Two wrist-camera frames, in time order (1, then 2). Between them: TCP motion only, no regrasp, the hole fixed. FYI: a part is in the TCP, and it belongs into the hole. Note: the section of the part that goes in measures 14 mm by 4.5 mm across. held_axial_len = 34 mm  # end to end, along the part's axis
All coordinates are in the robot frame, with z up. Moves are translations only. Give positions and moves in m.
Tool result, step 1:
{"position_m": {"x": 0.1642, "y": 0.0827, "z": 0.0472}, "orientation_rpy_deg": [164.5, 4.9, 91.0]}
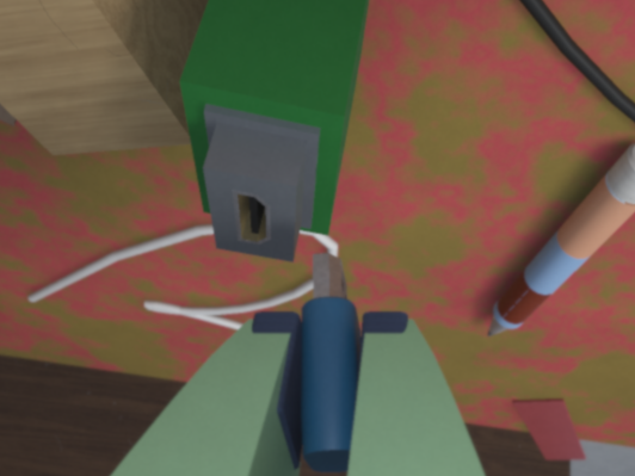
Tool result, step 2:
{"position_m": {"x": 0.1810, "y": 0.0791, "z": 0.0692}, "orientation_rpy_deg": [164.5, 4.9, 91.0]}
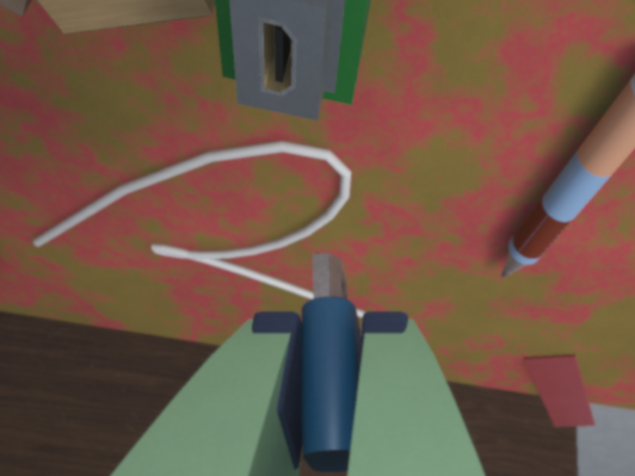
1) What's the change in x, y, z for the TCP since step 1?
{"x": 0.0168, "y": -0.0036, "z": 0.0220}

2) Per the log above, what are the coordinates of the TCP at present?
{"x": 0.1810, "y": 0.0791, "z": 0.0692}

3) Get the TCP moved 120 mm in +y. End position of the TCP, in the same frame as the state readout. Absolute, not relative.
{"x": 0.1810, "y": 0.1991, "z": 0.0692}
